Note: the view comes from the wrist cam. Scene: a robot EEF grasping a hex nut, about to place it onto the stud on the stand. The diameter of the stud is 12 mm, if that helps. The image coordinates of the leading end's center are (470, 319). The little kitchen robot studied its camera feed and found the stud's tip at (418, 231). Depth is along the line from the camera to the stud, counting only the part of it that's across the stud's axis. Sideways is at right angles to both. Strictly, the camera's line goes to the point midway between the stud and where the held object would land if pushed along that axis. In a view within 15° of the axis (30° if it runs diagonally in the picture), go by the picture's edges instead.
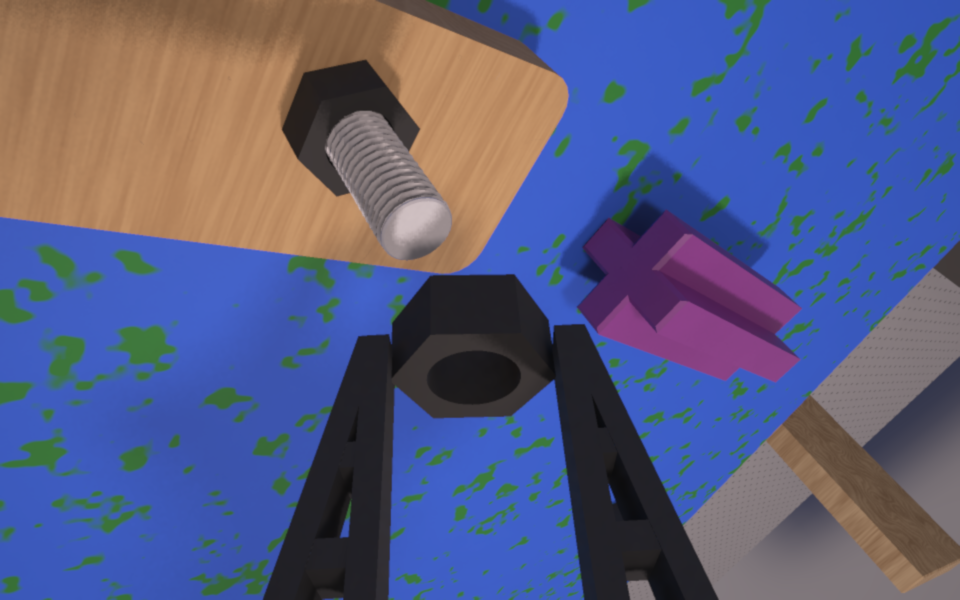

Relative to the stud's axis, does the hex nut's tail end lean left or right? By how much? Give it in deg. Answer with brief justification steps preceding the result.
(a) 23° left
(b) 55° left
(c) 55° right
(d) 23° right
Leading end at (470, 319)
10 mm back along its center line: (473, 377)
If it were straight, that would be at (503, 369)
The difference has a component of 29.0 px left
At about 7.53 px/mm, that's 29.0 / 7.53 = 3.9 mm
Its tail end leans asin(3.9 / 10) = 23° that way, so its leading end points right
=> a

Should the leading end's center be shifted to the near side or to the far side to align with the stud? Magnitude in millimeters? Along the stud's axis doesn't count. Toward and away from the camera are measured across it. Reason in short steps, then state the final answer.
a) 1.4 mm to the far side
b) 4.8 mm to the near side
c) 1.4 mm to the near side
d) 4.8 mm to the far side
Leading end at (470, 319), stud at (418, 231)
Gap along the axis ≈ 15.6 mm
Pushed straight on, it lands at (427, 252)
Its miss has a component of 22.3 px to the far side
Scale that way ≈ 4.6 px/mm
Offset = 22.3 / 4.6 = 4.8 mm
=> b

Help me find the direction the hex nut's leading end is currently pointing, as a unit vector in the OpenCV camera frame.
[-0.05, -0.75, 0.65]

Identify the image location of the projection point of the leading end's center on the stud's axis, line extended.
(462, 299)
